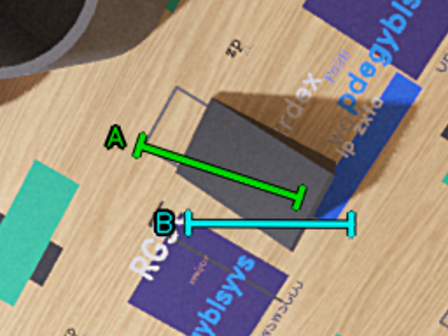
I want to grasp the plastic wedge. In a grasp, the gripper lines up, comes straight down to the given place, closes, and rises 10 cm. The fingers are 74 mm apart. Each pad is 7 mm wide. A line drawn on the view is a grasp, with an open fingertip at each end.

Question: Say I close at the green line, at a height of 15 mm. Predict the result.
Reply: A finger hits the plastic wedge on the way in.
